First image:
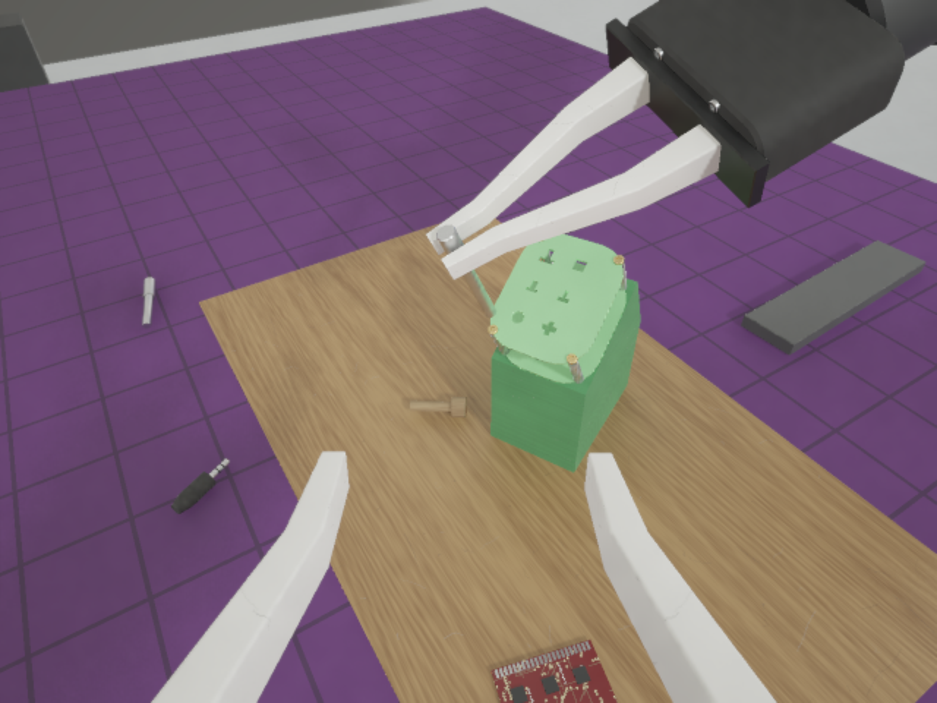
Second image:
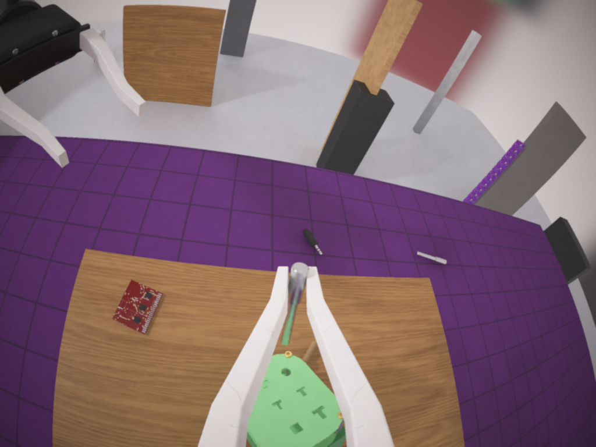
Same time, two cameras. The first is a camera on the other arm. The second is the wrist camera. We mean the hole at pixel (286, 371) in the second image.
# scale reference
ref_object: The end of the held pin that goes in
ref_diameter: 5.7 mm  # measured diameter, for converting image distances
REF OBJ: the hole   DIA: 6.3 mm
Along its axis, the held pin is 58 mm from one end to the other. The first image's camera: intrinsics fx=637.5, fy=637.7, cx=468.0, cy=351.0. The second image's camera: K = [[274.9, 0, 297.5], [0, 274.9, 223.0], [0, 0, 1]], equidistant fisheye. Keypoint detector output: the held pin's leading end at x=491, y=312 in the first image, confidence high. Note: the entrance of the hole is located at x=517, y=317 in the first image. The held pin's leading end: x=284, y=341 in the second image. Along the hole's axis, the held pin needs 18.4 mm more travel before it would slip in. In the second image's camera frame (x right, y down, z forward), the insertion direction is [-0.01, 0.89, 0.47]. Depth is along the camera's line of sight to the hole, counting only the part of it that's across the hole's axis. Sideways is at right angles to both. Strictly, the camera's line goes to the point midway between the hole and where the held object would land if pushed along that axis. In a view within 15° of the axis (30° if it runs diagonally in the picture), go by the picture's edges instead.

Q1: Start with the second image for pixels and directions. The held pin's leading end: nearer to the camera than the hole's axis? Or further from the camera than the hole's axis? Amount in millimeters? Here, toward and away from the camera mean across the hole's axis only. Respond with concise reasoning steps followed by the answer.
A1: The second image: tip at x=284, y=341, hole at x=286, y=371
The first image: tip at x=491, y=312, hole at x=517, y=317
Let g be the gap along the axis, d the offset away from the second image's camera, and s the offset to the right in the second image
s ≈ 0.0 mm
In the second image it looks 18.4 mm out along the axis: 0.52 g + 0.85 d = 18.4
In the first image it looks -10.1 mm across the axis (right is positive): -0.98 d - 0.18 s = -10.1
Solving: g = 18.5 mm, d = 10.3 mm
So: further, 10.3 mm

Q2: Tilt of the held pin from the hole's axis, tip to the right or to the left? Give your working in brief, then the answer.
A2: Tip at x=284, y=341
50 mm back along its center line: x=297, y=279
If it were straight, that would be at x=282, y=278
The difference has a component of 15.4 px to the right
At about 2.07 px/mm, that's 15.4 / 2.07 = 7.4 mm
Its rear end leans asin(7.4 / 50) = 9° that way, so its tip points to the left
So: left

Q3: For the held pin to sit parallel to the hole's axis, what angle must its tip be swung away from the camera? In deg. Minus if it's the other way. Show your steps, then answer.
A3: If it were straight, the held pin would be seen about 38° from end-on
It's seen about 38° from end-on
Its rear end leans 38 - 38 = 0°
So: 0
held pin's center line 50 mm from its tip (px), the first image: x=452, y=244
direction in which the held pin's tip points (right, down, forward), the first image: [0.33, 0.49, 0.81]
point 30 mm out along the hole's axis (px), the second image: x=285, y=343
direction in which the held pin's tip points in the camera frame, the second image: [-0.16, 0.87, 0.46]
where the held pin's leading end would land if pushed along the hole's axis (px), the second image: x=285, y=358
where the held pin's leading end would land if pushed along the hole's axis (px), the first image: x=500, y=329
